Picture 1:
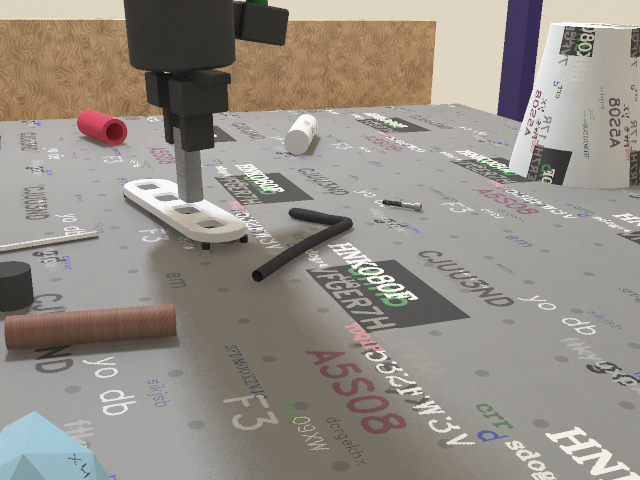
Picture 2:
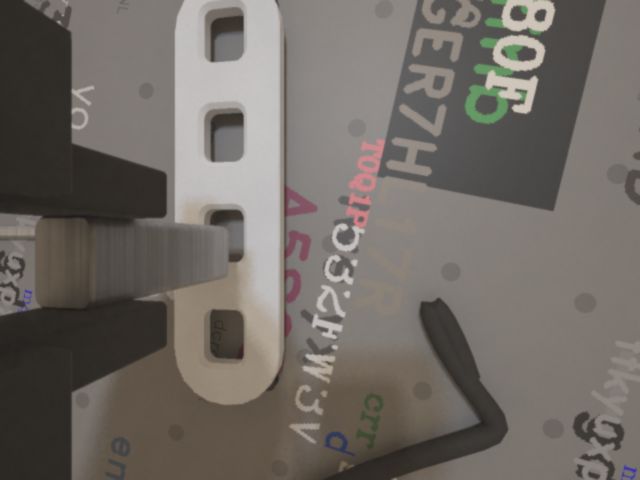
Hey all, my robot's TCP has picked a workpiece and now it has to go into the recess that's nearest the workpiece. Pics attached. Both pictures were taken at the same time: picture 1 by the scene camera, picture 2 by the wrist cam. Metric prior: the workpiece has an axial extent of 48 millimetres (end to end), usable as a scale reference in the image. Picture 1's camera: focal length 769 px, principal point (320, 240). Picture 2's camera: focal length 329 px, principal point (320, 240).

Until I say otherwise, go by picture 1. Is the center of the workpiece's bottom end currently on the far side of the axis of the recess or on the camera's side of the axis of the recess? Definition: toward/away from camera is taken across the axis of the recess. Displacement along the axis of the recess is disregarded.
Camera's side

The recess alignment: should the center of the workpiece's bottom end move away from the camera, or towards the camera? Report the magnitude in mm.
4.7 mm away

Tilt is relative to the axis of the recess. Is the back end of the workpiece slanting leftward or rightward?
It slants leftward.

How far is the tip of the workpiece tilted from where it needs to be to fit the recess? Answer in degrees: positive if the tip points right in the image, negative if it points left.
+2°

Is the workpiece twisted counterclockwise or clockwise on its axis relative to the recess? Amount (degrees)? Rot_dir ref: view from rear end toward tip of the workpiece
0°

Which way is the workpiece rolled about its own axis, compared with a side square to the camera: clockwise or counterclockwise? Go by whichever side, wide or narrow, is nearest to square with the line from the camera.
Counterclockwise

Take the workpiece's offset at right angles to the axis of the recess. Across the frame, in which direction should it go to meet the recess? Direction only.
left

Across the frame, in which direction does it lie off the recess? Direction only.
right

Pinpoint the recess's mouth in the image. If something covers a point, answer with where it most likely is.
(187, 208)

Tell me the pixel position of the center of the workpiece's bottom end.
(191, 199)

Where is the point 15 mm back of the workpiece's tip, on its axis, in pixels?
(189, 177)

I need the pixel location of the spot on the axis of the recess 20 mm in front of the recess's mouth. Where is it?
(186, 179)

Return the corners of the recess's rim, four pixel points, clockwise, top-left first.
(172, 206), (191, 204), (203, 210), (183, 213)

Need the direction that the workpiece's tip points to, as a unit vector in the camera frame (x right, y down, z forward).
[0.02, 0.94, 0.35]

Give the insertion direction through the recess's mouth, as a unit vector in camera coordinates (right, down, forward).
[-0.02, 0.95, 0.32]

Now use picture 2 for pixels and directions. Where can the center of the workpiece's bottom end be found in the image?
(211, 252)

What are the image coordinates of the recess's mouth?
(221, 235)

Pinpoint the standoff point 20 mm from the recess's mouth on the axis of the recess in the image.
(188, 234)

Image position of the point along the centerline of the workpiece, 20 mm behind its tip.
(169, 255)

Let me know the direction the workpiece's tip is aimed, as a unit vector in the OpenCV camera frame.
[0.20, 0.00, 0.98]

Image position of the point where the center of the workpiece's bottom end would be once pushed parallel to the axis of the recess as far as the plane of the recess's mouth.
(222, 251)

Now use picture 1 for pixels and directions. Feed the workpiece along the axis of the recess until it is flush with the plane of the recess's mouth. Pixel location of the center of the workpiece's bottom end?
(191, 210)
